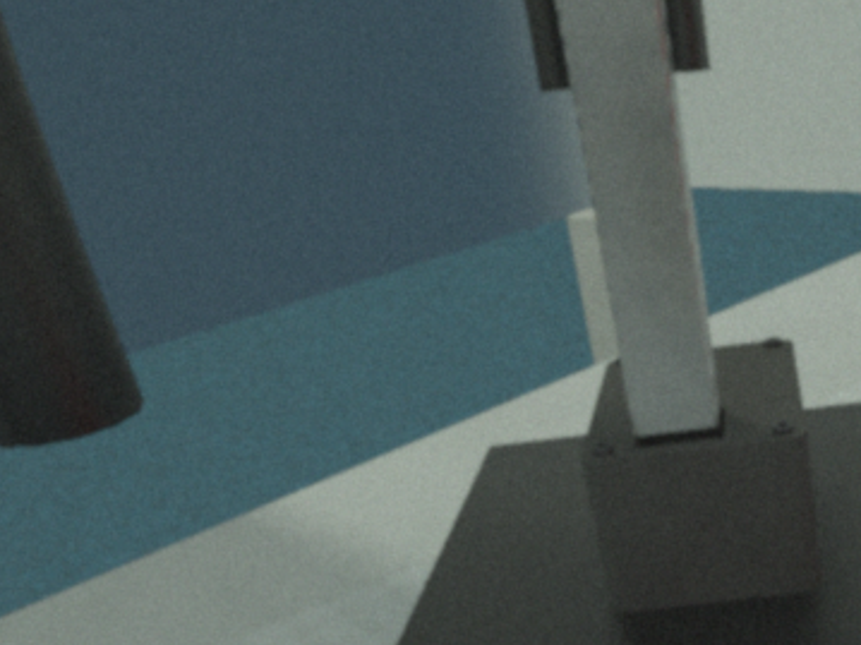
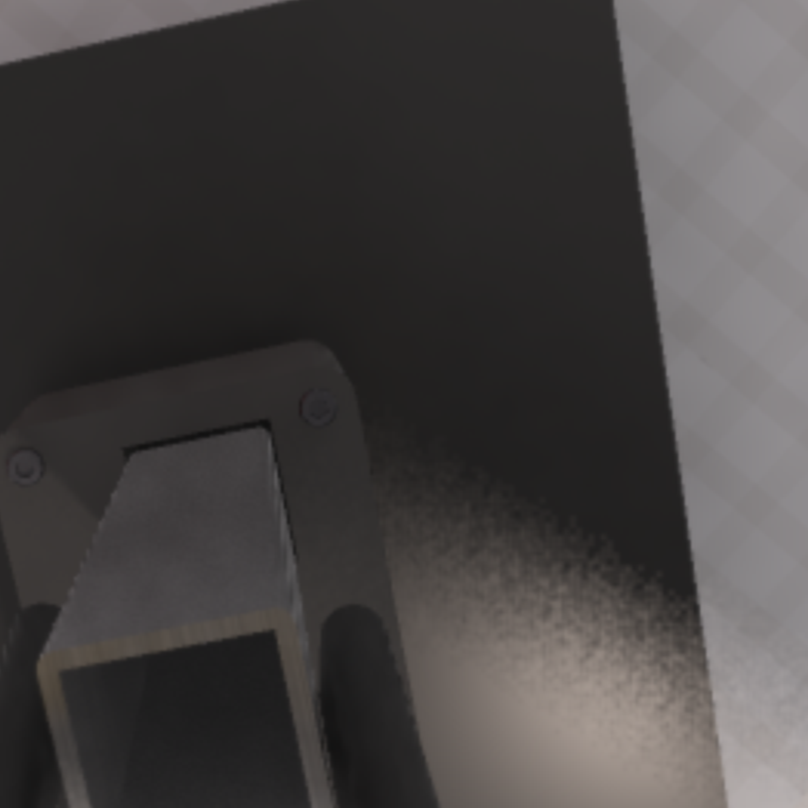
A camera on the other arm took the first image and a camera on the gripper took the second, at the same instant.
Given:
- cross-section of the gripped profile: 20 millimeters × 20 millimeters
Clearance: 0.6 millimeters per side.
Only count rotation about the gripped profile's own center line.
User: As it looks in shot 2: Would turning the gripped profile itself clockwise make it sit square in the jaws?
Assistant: yes
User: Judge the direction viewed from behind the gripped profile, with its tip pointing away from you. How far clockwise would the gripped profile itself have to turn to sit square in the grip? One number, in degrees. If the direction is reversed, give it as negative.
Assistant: +12.1
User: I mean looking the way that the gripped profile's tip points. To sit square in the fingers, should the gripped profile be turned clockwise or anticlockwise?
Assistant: clockwise
